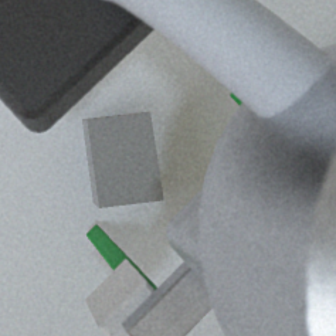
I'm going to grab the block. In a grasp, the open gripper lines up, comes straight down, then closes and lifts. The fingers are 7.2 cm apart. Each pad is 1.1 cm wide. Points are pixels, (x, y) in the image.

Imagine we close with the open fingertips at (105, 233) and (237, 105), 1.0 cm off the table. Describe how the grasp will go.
It slips out as the fingers close.
